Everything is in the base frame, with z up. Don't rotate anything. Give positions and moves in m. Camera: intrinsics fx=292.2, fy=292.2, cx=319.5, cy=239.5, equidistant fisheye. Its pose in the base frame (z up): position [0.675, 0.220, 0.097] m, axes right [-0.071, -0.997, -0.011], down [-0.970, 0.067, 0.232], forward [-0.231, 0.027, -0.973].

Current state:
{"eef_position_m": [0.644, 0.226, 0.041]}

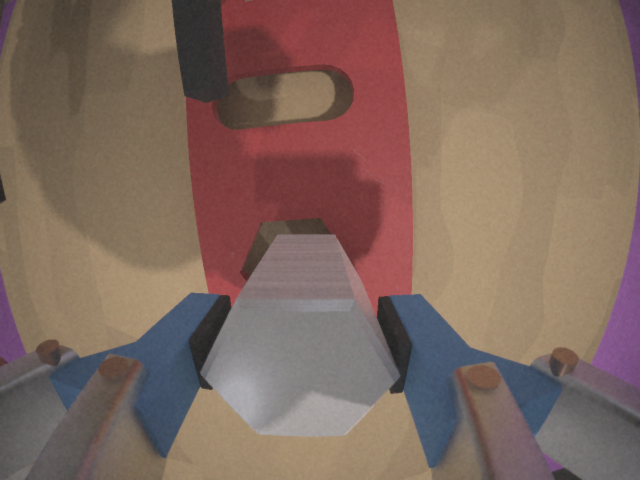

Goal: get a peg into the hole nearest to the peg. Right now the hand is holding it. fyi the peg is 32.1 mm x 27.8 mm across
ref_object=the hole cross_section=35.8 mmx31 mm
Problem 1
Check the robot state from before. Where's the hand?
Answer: [0.644, 0.226, 0.041]
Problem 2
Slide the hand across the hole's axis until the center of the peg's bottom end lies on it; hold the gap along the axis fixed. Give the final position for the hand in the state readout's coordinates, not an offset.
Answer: [0.646, 0.230, 0.041]
